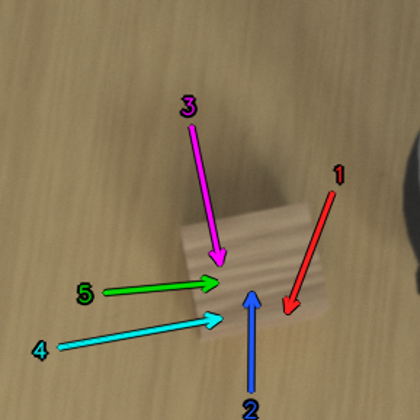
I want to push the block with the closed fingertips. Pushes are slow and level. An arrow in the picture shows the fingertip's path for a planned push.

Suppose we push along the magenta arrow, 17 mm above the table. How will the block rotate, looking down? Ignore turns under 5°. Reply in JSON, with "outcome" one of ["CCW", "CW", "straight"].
{"outcome": "CCW"}
